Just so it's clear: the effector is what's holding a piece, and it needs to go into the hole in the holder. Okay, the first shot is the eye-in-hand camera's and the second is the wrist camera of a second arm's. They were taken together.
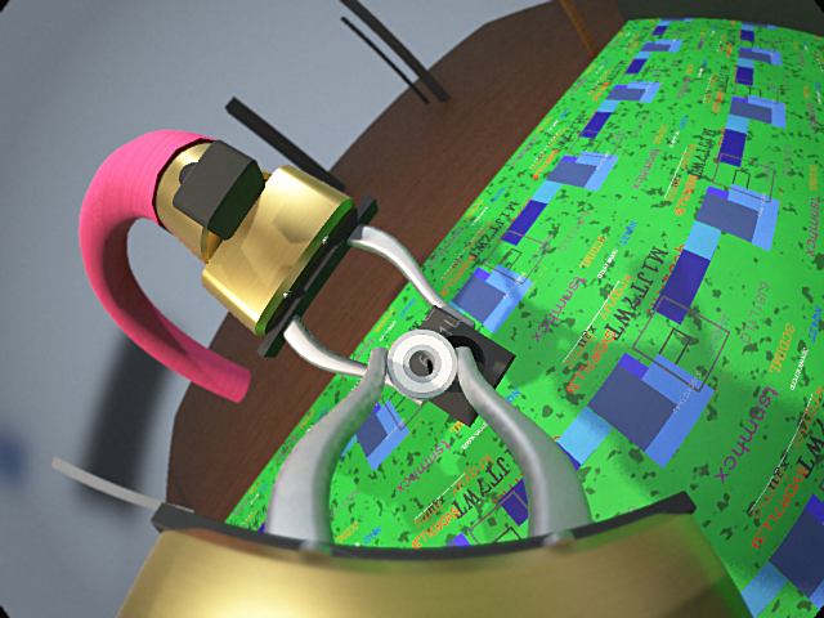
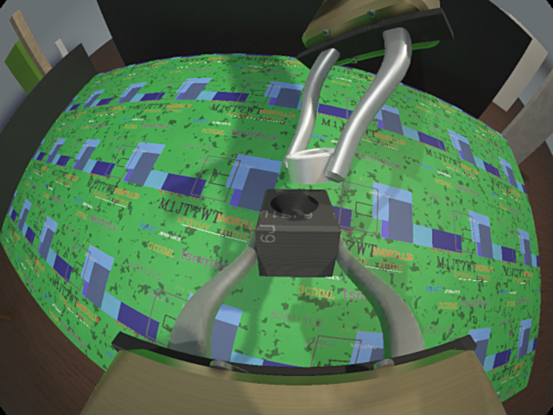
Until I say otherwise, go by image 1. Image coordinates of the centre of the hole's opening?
(456, 363)
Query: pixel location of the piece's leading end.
(420, 367)
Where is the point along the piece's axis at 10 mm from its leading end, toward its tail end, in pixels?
(422, 363)
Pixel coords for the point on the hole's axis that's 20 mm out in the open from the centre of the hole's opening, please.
(456, 360)
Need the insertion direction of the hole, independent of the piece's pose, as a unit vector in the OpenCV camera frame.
[0.14, 0.23, 0.96]
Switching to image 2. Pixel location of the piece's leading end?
(317, 175)
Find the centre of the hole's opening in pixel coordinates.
(294, 203)
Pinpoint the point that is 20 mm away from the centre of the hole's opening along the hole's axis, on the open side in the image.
(295, 167)
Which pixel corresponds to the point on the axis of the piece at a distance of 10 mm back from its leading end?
(314, 153)
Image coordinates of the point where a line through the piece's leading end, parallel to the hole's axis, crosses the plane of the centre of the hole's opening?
(314, 212)
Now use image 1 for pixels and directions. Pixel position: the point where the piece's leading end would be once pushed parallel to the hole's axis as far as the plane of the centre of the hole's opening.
(425, 369)
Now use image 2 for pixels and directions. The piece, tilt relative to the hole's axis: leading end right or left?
right
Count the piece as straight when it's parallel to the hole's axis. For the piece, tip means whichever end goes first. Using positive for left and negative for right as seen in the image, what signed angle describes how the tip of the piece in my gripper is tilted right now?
-10°
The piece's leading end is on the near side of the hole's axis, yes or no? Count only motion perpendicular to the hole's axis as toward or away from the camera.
yes
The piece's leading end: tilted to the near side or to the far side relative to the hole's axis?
near side
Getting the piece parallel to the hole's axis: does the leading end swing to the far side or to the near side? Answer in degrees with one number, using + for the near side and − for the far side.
-5
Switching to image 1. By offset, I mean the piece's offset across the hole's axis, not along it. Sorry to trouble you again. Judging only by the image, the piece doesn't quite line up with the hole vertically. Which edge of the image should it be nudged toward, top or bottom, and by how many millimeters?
Top, 2.5 mm
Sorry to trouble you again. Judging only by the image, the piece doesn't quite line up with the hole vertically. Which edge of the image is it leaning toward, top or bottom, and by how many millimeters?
Bottom, 2.5 mm
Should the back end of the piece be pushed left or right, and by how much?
Left, 10°
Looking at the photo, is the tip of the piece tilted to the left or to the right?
To the left.
